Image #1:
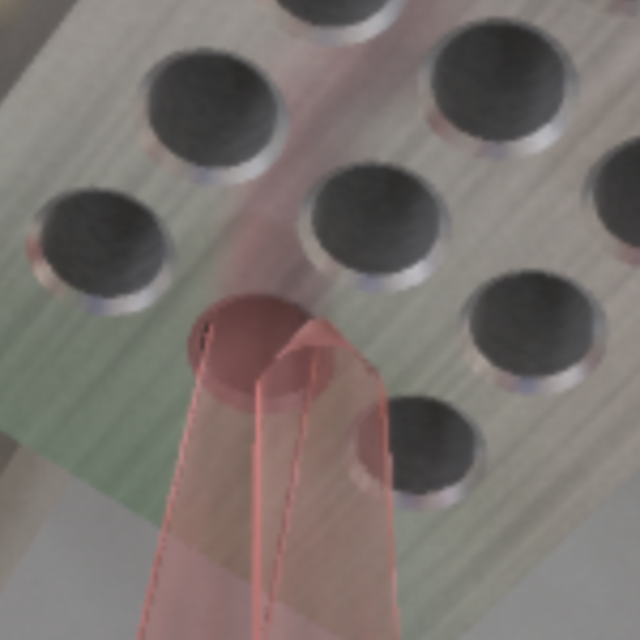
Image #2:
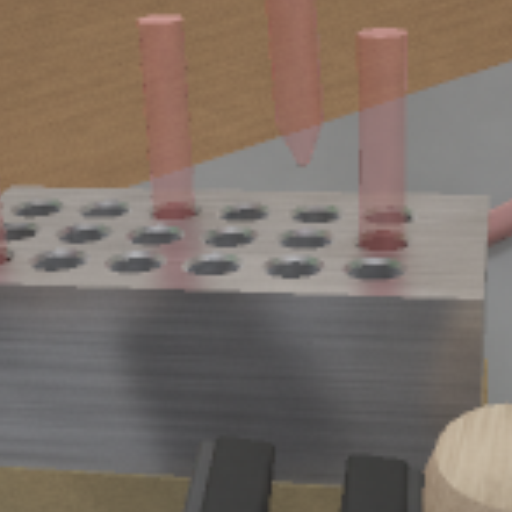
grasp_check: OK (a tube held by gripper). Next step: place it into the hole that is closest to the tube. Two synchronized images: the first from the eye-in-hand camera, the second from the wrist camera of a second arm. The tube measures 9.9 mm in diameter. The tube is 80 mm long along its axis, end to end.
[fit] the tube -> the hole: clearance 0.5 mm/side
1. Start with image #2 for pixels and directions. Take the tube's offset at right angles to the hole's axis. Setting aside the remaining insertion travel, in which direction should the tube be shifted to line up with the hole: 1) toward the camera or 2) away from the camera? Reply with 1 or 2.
2
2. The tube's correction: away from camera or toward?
Away from the camera.
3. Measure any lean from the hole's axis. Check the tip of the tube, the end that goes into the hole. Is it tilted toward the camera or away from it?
Toward the camera
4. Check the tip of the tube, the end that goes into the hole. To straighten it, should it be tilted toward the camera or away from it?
Away from it
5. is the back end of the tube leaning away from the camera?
yes
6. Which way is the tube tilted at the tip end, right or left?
Right
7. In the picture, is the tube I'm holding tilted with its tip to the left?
No
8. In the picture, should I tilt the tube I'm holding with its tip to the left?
Yes
